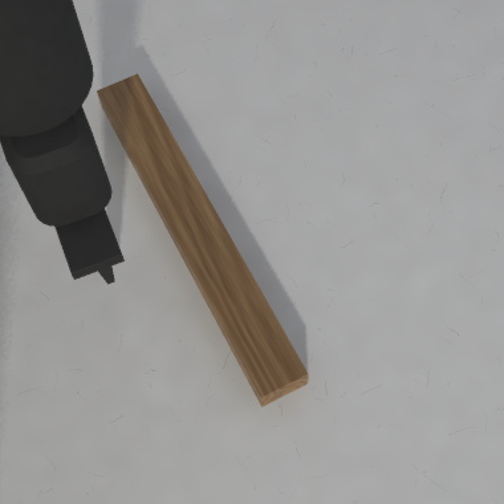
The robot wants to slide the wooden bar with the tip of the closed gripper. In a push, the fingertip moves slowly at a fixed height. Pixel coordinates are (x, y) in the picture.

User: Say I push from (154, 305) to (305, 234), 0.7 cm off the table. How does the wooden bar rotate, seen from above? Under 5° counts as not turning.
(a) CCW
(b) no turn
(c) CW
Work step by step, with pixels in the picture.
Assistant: In the picture, it goes mostly right.
The center of mass is at (194, 227).
The push's line passes below the center of mass.
Pushing right, below the center of mass, turns it counterclockwise.
Answer: a
